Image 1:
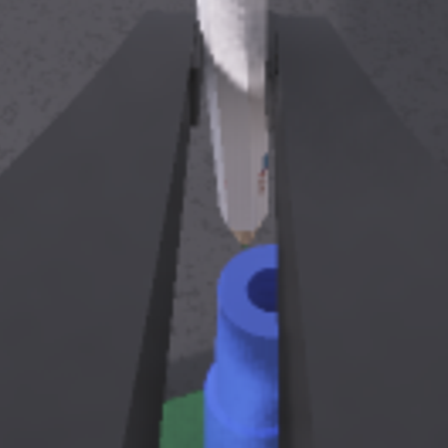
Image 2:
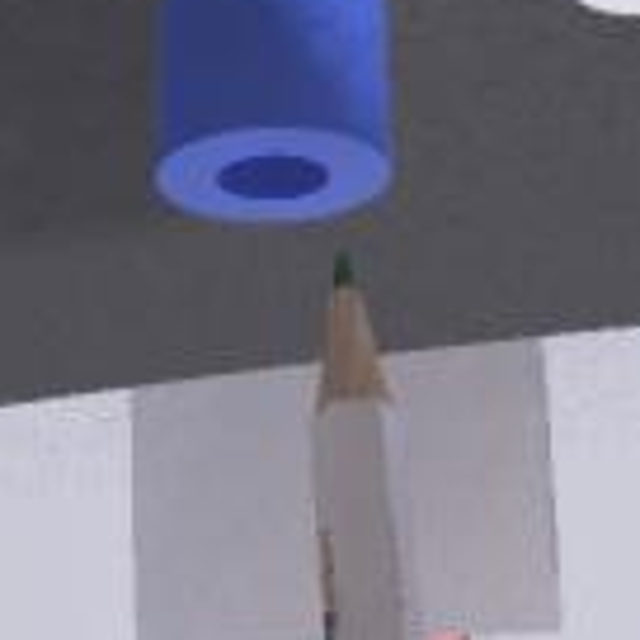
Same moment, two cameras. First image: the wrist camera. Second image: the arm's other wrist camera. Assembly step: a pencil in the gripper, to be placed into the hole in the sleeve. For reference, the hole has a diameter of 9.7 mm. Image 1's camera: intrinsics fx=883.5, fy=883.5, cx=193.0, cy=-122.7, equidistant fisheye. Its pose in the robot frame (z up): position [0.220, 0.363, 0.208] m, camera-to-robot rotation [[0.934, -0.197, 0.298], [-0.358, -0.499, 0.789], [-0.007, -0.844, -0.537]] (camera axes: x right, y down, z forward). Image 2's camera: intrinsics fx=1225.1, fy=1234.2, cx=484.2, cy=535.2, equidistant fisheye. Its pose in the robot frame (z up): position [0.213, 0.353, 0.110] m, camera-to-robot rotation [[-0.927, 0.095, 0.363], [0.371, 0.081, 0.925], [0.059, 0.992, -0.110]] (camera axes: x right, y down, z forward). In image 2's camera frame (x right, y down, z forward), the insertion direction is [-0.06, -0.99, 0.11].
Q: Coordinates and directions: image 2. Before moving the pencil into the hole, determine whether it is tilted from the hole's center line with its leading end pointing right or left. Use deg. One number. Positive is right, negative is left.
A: -2
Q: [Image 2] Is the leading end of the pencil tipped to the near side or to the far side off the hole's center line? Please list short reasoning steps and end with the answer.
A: If it were straight, the pencil would be seen about 70° from end-on
It's seen about 59° from end-on
Its back end leans 70 - 59 = 11° to the near side, so its leading end points to the far side
Answer: Far side
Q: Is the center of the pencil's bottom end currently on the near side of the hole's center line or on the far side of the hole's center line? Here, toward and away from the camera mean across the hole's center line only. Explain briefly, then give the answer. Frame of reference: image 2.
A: Image 2: leading end at (341, 254), hole at (273, 178)
Image 1: leading end at (245, 247), hole at (273, 289)
Let g be the gap along the axis, d the offset away from image 2's camera, and s the offset to the right in image 2
s ≈ 5.8 mm
In image 2 it looks 6.8 mm out along the axis: 0.92 g + 0.4 d - 0.01 s = 6.8
In image 1 it looks 7.2 mm out along the axis: 0.52 g + 0.86 d - 0.01 s = 7.2
Solving: g = 5.1 mm, d = 5.3 mm
Answer: Far side
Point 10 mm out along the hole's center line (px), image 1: (277, 260)
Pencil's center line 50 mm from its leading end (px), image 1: (237, 104)
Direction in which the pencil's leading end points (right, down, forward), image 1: [0.07, 0.72, 0.69]
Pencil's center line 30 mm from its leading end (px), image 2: (370, 586)
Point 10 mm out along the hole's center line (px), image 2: (274, 290)
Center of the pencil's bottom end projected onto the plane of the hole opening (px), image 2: (340, 200)
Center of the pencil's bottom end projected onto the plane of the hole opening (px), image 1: (244, 262)
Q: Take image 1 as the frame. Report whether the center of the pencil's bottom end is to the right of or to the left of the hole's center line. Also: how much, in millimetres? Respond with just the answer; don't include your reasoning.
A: Left, 5.7 mm
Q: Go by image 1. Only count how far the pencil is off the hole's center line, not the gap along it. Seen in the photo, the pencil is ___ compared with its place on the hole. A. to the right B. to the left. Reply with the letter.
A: B
